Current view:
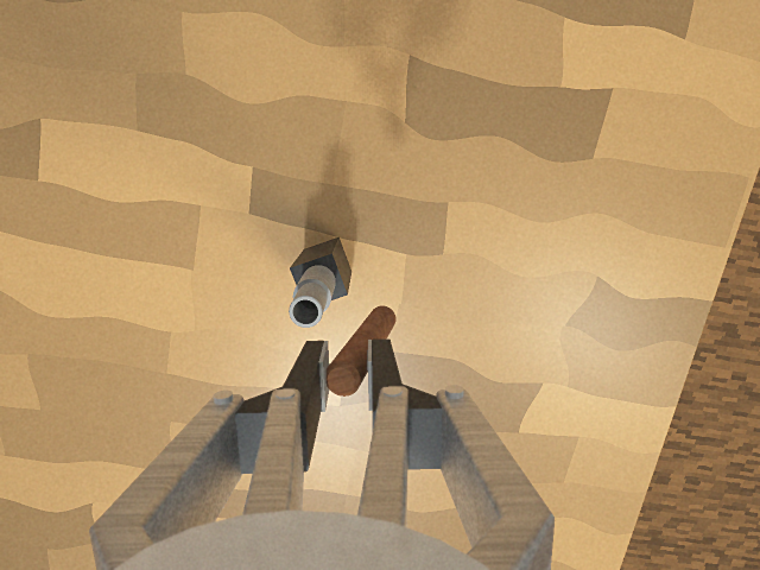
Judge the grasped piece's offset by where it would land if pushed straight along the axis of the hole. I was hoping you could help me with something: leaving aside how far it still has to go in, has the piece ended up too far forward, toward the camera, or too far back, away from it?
forward

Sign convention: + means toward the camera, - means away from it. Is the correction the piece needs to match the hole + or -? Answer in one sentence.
The correction is -.

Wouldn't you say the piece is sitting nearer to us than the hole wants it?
Yes

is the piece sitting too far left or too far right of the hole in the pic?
too far right

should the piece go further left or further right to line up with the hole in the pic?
further left

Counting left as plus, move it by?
35 mm

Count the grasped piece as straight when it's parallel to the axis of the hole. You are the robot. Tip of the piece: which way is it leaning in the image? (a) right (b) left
a
